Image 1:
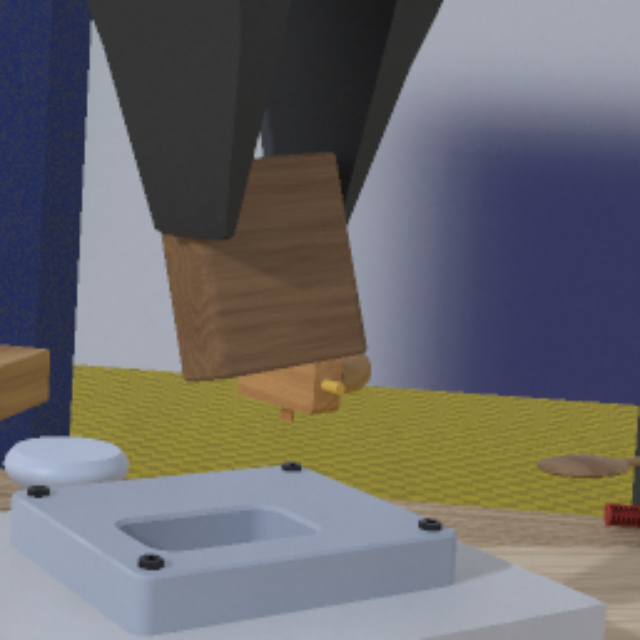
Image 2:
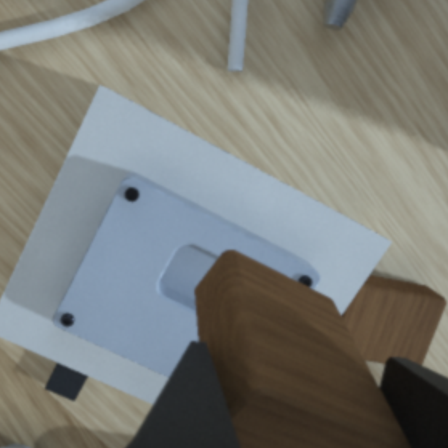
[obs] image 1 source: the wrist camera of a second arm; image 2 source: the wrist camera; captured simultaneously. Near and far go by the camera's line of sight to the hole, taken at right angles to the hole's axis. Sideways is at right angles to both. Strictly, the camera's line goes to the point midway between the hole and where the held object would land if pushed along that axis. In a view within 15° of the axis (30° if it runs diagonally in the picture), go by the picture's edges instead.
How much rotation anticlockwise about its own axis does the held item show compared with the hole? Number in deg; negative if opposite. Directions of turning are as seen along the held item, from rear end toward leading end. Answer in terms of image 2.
-2.3
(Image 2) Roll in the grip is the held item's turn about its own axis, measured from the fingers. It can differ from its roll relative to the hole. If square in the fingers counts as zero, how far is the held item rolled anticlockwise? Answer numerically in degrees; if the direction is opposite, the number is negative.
-24.9
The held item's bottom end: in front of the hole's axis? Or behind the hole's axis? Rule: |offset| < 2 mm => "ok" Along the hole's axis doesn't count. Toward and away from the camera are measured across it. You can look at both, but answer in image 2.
in front
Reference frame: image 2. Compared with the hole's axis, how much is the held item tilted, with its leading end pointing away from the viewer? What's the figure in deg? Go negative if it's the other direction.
-13.4
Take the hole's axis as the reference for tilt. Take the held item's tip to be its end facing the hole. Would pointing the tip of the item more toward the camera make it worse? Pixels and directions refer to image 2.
Yes
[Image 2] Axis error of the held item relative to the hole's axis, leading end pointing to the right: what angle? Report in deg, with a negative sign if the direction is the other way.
5.4
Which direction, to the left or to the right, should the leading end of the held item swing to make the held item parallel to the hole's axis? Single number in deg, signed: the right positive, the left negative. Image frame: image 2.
-5.4
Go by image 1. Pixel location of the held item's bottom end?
(276, 367)
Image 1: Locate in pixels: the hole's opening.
(219, 526)
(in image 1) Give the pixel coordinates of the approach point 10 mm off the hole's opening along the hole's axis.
(221, 481)
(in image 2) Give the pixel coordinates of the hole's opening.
(217, 290)
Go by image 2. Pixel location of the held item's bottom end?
(264, 295)
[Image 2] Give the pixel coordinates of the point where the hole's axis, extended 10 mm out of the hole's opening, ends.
(220, 302)
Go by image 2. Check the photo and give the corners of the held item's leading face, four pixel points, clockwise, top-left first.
(227, 247), (333, 300), (296, 338), (194, 291)
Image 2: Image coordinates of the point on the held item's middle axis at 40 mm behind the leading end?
(307, 435)
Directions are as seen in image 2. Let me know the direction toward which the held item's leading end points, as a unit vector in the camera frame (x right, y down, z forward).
[0.00, -0.48, 0.88]
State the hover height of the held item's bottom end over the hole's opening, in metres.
0.0381 m
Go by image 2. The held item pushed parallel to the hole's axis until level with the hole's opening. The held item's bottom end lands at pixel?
(240, 250)
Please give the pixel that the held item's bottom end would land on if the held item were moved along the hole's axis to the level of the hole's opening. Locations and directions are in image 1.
(265, 549)
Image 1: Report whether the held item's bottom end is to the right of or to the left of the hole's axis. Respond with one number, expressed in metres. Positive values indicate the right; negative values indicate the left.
0.0102
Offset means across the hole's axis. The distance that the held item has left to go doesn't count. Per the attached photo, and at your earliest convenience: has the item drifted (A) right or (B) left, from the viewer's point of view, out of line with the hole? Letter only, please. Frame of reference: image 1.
A
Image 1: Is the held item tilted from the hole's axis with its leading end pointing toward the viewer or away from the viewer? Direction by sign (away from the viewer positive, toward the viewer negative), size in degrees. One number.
-7.3
